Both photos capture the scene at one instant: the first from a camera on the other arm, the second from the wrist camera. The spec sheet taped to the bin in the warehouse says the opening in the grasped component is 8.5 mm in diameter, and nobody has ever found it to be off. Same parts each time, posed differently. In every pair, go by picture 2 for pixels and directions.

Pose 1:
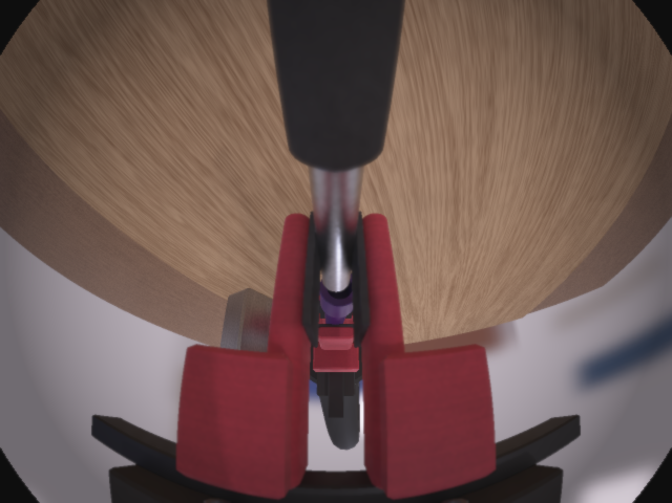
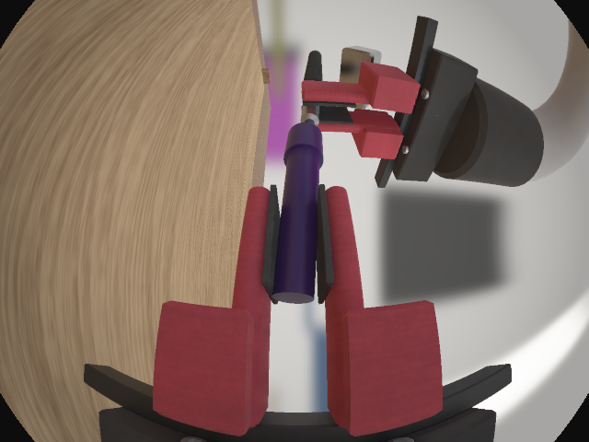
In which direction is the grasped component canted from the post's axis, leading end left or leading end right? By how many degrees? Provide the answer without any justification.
left, 1.2°
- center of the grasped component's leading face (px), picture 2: x=305, y=136
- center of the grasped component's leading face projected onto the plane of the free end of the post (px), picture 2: x=306, y=125

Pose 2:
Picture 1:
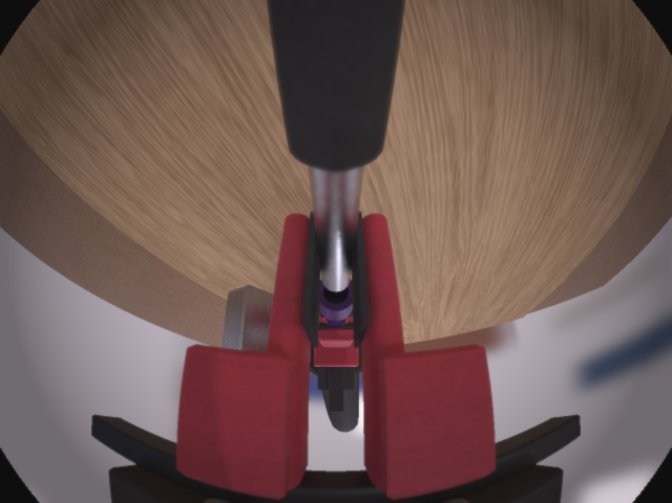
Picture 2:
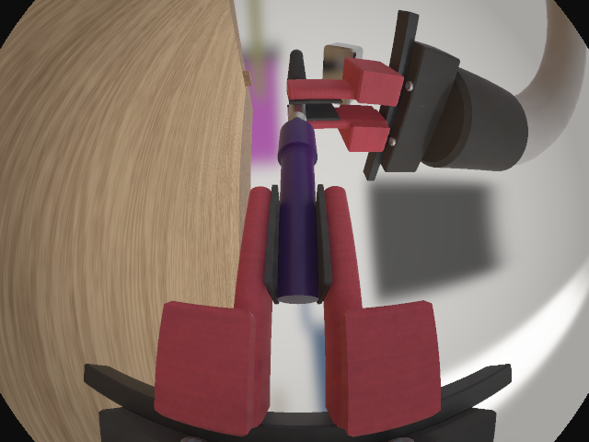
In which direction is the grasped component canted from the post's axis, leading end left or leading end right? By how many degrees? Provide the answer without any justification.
0.0°
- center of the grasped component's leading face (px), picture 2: x=297, y=133
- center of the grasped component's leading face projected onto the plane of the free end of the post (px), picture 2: x=297, y=121
